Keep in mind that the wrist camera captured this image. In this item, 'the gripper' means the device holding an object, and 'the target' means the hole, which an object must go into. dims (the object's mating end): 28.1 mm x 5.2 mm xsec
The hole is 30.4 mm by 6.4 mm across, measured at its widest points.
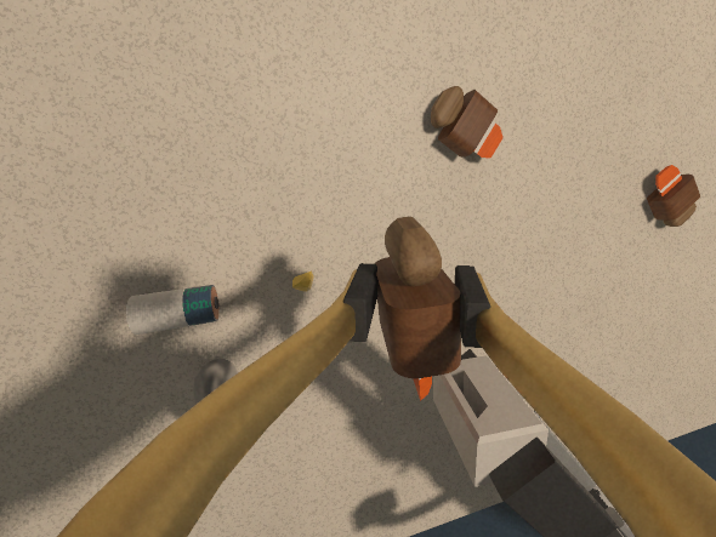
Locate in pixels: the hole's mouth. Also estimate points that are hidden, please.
[467, 388]

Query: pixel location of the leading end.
[418, 381]

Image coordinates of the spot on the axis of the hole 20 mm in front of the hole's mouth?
[469, 345]

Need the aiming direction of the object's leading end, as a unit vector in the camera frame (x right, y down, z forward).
[0.10, 0.93, 0.35]

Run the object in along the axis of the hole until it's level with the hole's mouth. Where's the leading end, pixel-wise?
[419, 399]

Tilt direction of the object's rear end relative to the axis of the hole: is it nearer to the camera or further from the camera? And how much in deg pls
nearer, 1 degree

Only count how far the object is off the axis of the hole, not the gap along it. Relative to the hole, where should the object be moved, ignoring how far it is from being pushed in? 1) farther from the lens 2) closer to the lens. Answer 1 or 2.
1

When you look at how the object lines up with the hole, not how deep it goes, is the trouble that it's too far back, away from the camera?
No

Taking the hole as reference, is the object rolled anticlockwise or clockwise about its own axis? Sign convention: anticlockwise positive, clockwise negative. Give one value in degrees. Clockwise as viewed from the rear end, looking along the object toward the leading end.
-3
